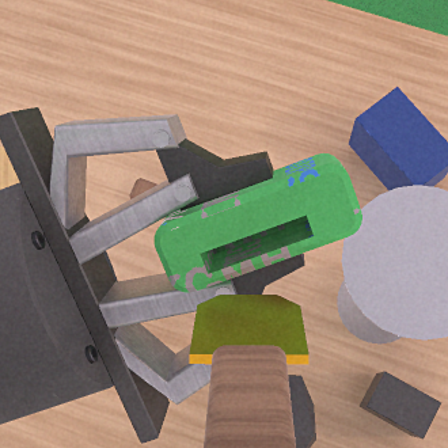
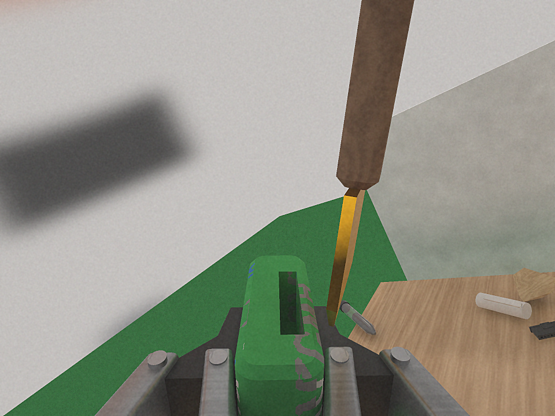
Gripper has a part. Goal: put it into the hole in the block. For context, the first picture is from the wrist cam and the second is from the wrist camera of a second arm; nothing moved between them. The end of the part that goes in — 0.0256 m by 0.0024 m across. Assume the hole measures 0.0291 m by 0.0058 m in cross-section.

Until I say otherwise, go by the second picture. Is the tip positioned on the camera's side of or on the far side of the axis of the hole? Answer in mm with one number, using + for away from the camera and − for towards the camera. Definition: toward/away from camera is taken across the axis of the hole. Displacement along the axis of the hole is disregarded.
-5.0

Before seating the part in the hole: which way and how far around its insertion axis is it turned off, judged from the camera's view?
clockwise 21°

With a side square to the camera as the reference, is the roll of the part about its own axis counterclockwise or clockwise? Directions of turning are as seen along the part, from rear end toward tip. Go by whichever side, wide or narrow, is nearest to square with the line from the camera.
Clockwise

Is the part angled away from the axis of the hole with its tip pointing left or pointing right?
Left

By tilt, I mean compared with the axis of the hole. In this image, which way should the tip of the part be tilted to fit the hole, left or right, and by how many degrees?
Right, 5 degrees

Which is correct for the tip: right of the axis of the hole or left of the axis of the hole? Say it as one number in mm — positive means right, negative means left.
12.8

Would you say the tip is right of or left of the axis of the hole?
Right

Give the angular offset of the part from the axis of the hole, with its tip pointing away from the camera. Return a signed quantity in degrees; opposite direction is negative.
-1

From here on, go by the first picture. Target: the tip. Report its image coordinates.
(248,296)

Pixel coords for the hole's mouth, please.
(256,244)

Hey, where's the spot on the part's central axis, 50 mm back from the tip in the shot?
(249,400)

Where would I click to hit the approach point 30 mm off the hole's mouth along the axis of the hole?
(253,279)

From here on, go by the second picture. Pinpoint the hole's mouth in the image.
(289,297)

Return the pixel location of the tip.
(336,308)

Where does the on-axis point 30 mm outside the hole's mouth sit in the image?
(289,196)

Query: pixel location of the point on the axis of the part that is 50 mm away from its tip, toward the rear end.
(370,107)

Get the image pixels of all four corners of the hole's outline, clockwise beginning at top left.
(278,271), (296,271), (304,334), (280,334)

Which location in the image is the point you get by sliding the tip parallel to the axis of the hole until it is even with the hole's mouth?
(336,312)

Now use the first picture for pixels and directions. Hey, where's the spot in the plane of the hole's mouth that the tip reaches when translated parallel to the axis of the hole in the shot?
(248,295)
